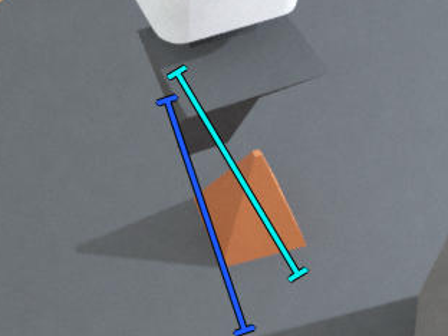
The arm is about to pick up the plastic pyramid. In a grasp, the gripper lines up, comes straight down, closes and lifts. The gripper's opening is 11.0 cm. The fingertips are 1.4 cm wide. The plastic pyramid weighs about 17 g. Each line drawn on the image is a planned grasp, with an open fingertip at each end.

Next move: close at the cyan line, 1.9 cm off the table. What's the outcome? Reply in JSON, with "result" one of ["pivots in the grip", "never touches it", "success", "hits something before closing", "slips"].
{"result": "success"}
